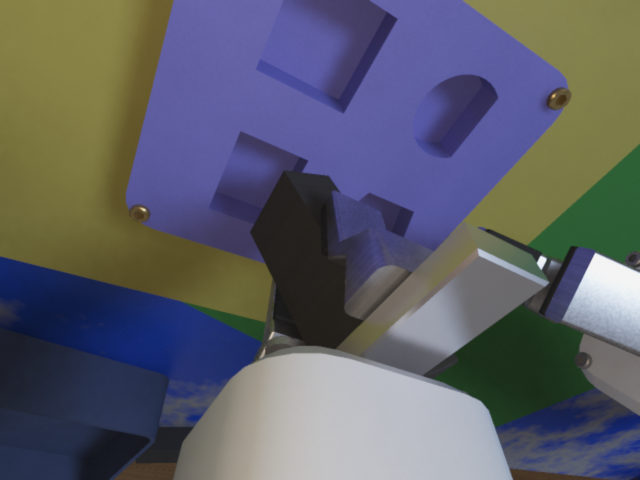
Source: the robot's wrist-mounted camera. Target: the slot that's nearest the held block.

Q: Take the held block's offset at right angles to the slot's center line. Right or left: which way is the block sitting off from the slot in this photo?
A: right
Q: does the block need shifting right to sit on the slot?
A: no
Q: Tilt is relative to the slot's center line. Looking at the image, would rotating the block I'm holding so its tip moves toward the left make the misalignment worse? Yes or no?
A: Yes
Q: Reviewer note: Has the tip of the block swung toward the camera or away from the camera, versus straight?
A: The tip has swung 14° toward the camera.
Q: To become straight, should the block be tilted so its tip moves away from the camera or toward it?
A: It should be tilted so its tip moves away from the camera.
